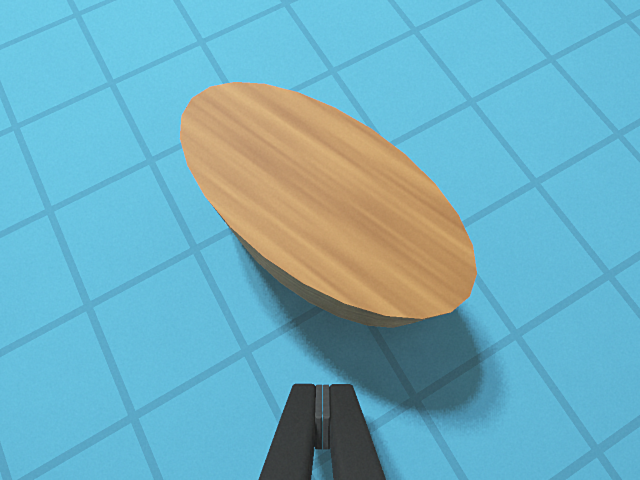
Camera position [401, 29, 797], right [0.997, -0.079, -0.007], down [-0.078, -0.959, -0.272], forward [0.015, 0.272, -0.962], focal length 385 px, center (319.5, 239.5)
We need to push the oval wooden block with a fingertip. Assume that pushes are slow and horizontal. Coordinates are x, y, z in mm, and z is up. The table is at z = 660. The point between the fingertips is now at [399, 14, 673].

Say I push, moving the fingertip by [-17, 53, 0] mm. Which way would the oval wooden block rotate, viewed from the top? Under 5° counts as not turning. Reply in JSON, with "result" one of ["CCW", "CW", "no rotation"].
{"result": "CW"}

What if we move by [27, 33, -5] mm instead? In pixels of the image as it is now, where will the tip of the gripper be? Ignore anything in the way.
[394, 286]

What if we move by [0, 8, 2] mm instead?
[320, 372]

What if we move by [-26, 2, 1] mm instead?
[234, 399]
